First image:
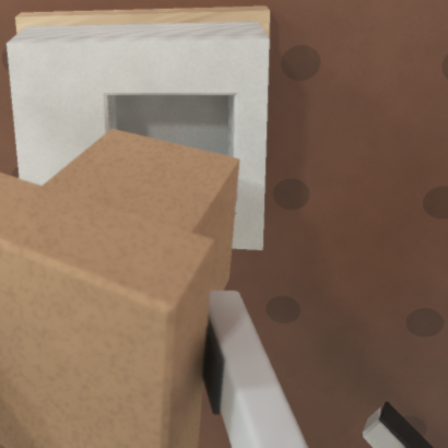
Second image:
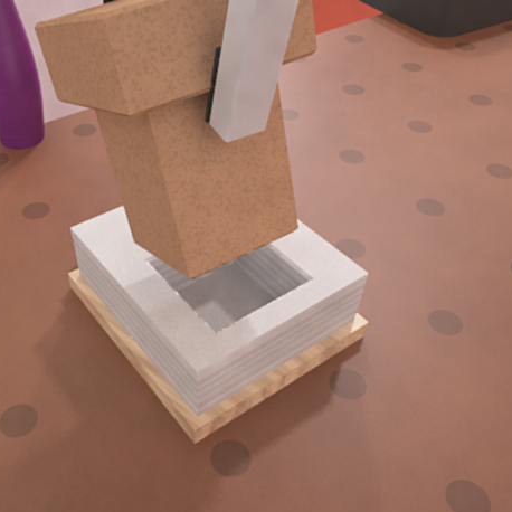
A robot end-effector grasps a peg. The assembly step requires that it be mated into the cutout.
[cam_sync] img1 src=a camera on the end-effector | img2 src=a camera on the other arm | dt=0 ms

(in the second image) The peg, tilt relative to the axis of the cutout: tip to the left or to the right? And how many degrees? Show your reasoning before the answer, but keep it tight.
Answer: Tip at [213, 239]
50 mm back along its center line: [174, 66]
If it were straight, that would be at [217, 80]
The difference has a component of 45.6 px to the left
At about 4.0 px/mm, that's 45.6 / 4.0 = 11.4 mm
Its back end leans asin(11.4 / 50) = 13° that way, so its tip points to the right
Answer: 13 degrees right

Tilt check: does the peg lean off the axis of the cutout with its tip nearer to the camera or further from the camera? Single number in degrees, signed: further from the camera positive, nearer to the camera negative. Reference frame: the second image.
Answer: -16

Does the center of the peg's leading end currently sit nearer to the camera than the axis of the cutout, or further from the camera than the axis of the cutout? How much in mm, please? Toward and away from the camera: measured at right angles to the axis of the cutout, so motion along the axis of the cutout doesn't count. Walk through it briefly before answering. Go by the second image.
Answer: The second image: tip at [213, 239], cutout at [227, 269]
The first image: tip at [170, 199], cutout at [170, 153]
Let g be the gap along the axis, d the offset away from the second image's camera, and s the offset to the right in the second image
s ≈ -4.9 mm
In the second image it looks 8.8 mm out along the axis: 0.72 g + 0.69 d + 0.01 s = 8.8
In the first image it looks 12.7 mm out along the axis: 0.43 g - 0.53 d - 0.73 s = 12.7
Solving: g = 16.2 mm, d = -4.1 mm
Answer: 4.1 mm nearer

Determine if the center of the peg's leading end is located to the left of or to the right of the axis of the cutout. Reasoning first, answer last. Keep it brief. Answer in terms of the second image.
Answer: Tip at [213, 239], cutout at [227, 269]
Gap along the axis ≈ 16.3 mm
Pushed straight in, it lands at [212, 277]
Its miss has a component of 15.1 px to the left
Scale that way ≈ 3.09 px/mm
Offset = 15.1 / 3.09 = 4.9 mm
Answer: Left

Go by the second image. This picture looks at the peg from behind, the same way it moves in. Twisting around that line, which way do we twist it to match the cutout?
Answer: Counterclockwise.

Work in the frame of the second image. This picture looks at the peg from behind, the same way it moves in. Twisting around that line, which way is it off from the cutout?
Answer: Clockwise.
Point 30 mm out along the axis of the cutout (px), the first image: [168, 204]
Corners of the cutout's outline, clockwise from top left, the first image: [106, 95], [234, 96], [233, 211], [112, 206]
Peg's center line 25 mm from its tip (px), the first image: [133, 247]
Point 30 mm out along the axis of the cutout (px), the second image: [231, 194]
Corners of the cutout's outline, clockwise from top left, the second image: [148, 260], [237, 218], [309, 278], [215, 330]
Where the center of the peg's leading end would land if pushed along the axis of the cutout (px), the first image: [171, 172]
